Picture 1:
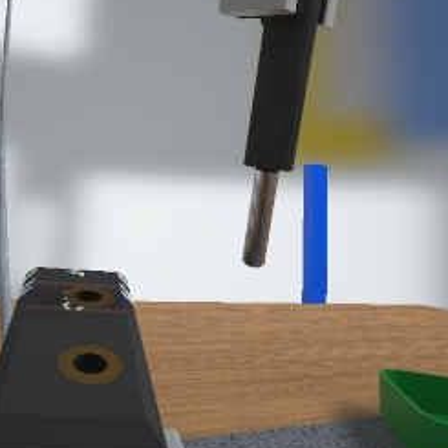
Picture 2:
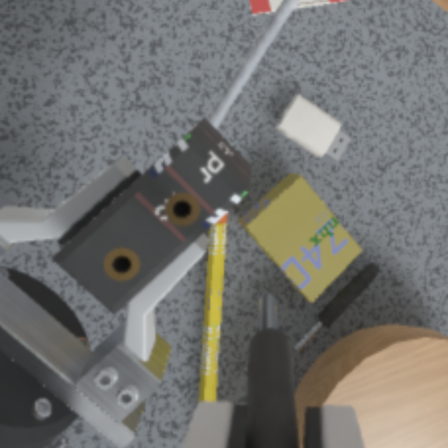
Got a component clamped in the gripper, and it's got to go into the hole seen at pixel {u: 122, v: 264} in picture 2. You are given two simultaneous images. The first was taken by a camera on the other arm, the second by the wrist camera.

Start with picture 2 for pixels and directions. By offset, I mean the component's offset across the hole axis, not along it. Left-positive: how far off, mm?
-36 mm
